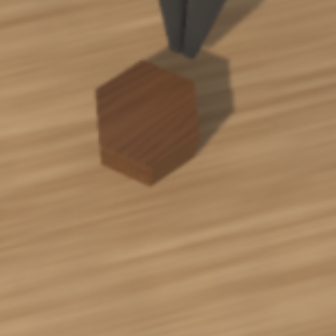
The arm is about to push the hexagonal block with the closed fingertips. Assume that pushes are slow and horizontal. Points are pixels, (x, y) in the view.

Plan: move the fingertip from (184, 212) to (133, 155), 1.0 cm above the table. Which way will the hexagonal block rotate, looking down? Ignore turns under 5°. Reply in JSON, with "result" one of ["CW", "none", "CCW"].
{"result": "CW"}
